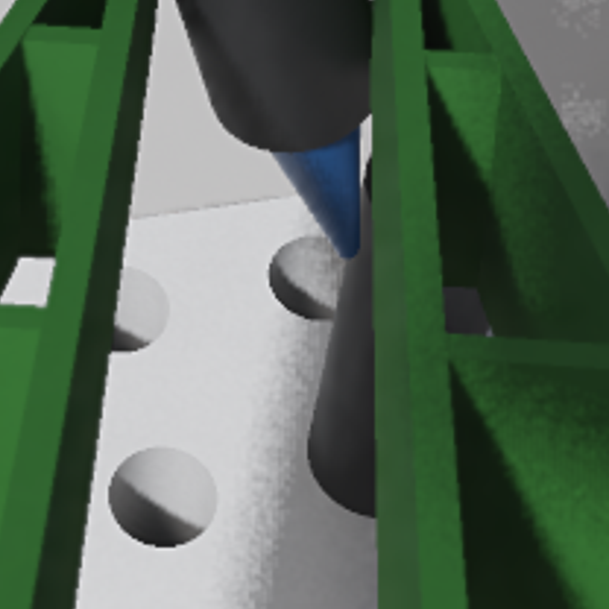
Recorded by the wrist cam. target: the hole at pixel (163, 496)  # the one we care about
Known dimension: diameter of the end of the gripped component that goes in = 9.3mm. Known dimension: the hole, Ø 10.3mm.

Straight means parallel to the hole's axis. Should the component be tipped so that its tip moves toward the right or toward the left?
Its tip should move toward the left.
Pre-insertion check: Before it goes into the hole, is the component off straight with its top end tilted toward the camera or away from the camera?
Its top end is tilted 4.2° toward the camera.
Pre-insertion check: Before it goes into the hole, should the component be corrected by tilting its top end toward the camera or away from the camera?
Its top end should be tilted 4.2° away from the camera.
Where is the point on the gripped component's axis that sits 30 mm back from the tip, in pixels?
[280, 20]
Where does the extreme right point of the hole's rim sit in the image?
[217, 506]
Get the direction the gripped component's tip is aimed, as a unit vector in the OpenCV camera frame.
[0.21, 0.69, 0.69]
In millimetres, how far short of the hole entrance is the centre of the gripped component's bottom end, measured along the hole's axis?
41.1 mm
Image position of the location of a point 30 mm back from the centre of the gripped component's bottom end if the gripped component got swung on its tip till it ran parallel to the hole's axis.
[399, 8]
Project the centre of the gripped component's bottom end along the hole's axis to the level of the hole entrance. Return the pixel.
[293, 504]
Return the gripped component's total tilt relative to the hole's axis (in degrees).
16.7 degrees
